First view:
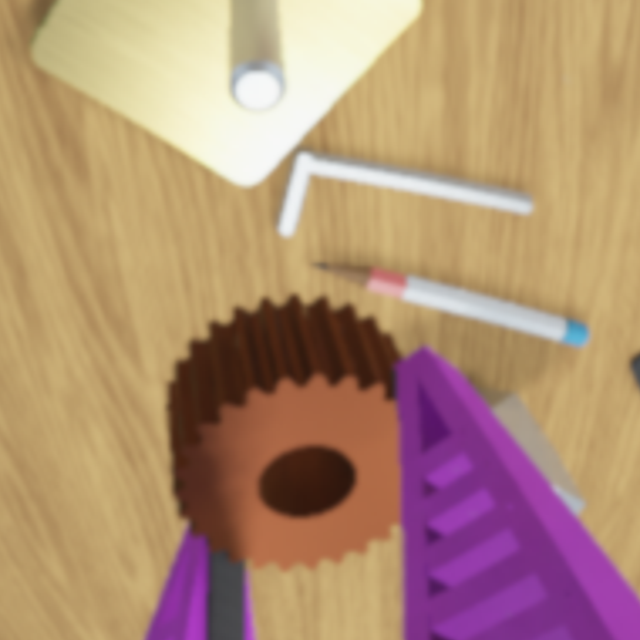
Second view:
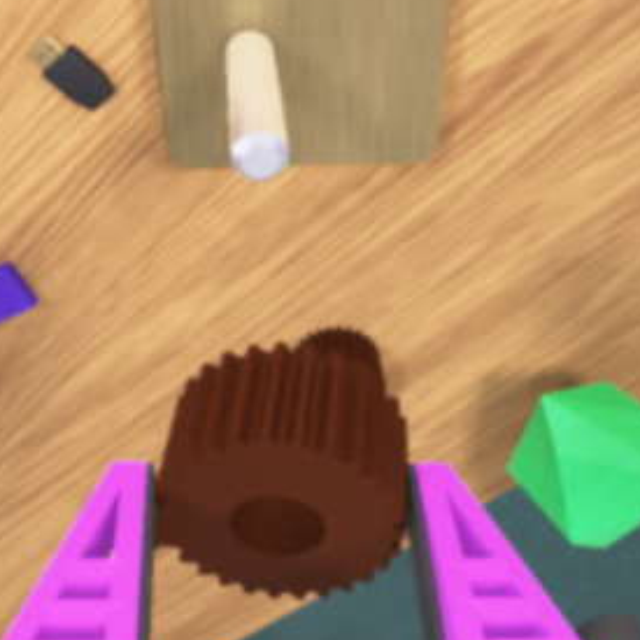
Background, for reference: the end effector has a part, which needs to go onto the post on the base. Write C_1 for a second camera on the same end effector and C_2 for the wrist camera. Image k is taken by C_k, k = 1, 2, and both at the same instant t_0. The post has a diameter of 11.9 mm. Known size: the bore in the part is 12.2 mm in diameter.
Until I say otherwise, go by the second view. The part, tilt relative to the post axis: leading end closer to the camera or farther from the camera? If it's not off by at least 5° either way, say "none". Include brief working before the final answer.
Leading end at (290, 431)
10 mm back along its center line: (283, 486)
If it were straight, that would be at (295, 487)
The difference has a component of 1.0 px closer to the camera
At about 4.98 px/mm, that's 1.0 / 4.98 = 0.2 mm
Its tail end leans asin(0.2 / 10) = 1° that way, so its leading end points farther from the camera
Answer: none
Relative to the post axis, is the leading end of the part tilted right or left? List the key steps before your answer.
Leading end at (290, 431)
10 mm back along its center line: (283, 486)
If it were straight, that would be at (295, 487)
The difference has a component of 12.2 px left
At about 7.69 px/mm, that's 12.2 / 7.69 = 1.6 mm
Its tail end leans asin(1.6 / 10) = 9° that way, so its leading end points right
Answer: Right
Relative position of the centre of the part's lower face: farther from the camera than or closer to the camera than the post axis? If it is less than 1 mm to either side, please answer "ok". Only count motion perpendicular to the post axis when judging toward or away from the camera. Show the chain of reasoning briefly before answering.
The second view: leading end at (290, 431), post at (260, 161)
The first view: leading end at (287, 395), post at (257, 91)
Let g be the gap along the axis, d the offset away from the second view's camera, and s the offset to the right in the second view
s ≈ 1.0 mm
In the second view it looks 36.7 mm out along the axis: 0.49 g + 0.87 d = 36.7
In the first view it looks 39.7 mm out along the axis: 0.46 g - 0.52 d + 0.72 s = 39.7
Solving: g = 80.9 mm, d = -3.4 mm
Answer: Closer
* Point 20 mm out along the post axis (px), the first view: (259, 141)
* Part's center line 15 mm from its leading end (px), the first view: (305, 472)
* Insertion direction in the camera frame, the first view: [0.00, -0.79, 0.61]
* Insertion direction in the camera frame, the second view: [0.00, -0.79, 0.61]
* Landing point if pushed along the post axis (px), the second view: (263, 146)
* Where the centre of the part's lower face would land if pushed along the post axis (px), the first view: (270, 103)
